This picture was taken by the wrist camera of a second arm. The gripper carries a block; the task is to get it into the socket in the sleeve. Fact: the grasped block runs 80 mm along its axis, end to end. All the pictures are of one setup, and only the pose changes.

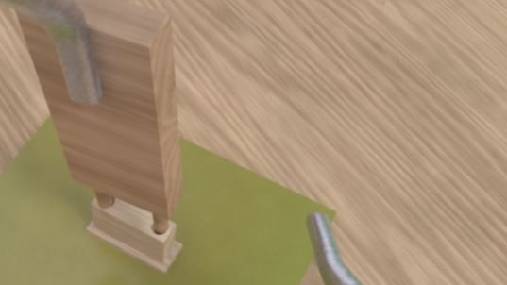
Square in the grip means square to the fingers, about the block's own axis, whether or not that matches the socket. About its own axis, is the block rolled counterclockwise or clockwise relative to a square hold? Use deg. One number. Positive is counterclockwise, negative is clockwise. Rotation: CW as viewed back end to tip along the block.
-8.7
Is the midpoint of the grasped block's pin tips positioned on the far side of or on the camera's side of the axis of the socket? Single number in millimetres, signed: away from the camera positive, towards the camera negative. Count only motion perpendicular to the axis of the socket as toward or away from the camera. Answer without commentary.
-5.9

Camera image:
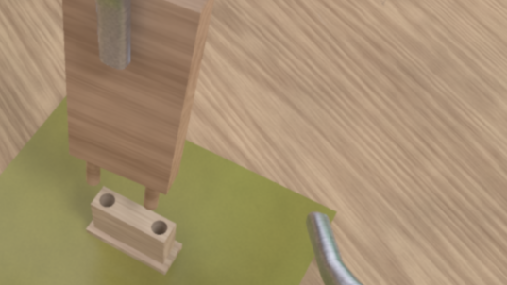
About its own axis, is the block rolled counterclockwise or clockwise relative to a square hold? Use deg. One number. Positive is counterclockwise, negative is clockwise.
+1.1
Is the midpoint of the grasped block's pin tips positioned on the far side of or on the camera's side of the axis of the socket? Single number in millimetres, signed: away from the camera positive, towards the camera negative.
+2.1

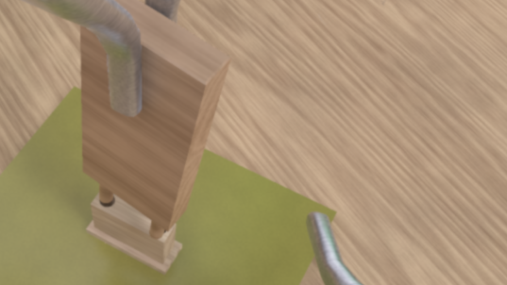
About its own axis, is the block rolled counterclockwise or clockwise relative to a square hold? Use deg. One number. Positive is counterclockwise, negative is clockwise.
-6.1
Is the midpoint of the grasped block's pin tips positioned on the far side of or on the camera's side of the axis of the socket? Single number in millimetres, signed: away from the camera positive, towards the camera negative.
-4.0

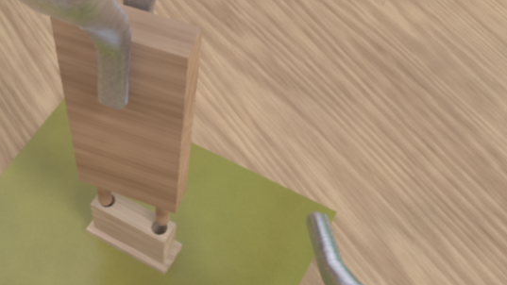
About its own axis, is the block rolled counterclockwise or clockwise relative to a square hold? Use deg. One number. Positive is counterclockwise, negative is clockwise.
0.0
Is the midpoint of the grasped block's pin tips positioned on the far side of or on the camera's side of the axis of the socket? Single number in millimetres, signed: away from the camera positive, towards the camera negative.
+0.2

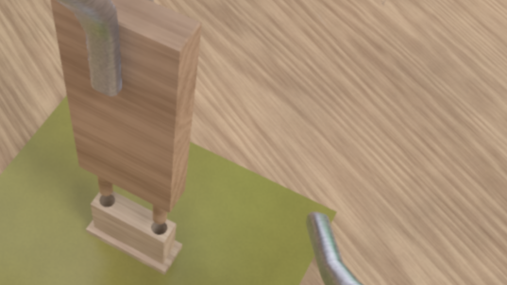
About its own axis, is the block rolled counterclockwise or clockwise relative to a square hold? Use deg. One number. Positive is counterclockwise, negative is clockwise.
0.0
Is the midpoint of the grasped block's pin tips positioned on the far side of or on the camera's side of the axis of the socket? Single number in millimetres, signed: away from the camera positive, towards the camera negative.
0.0

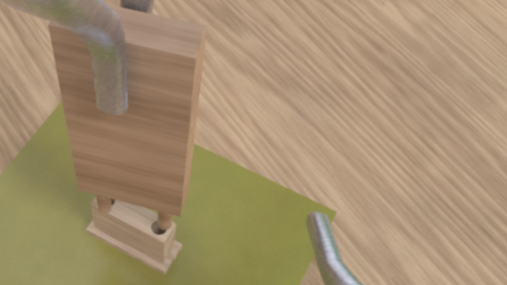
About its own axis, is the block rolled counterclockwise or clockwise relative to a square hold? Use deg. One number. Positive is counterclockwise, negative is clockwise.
+5.8
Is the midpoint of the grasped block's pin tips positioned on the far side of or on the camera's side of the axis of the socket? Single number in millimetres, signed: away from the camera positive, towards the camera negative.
-3.4

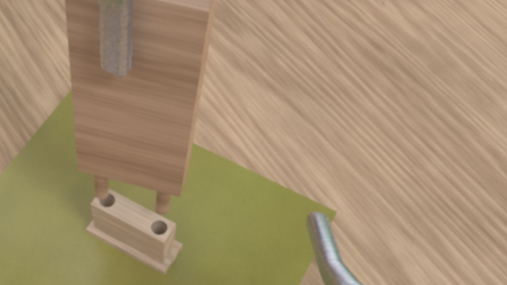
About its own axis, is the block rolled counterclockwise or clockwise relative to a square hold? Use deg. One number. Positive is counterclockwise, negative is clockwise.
+14.7
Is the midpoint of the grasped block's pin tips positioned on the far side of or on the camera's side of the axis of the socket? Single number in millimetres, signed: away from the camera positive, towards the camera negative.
0.0

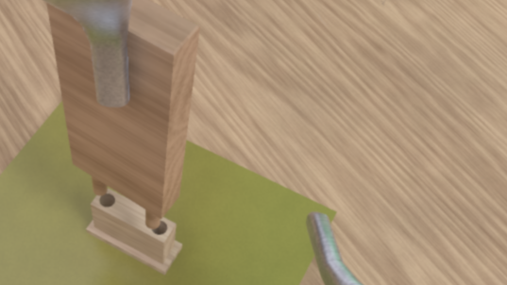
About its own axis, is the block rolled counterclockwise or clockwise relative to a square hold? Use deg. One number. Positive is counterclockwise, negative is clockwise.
-31.0
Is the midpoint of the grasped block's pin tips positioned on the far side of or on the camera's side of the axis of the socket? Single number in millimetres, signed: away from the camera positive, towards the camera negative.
-3.3
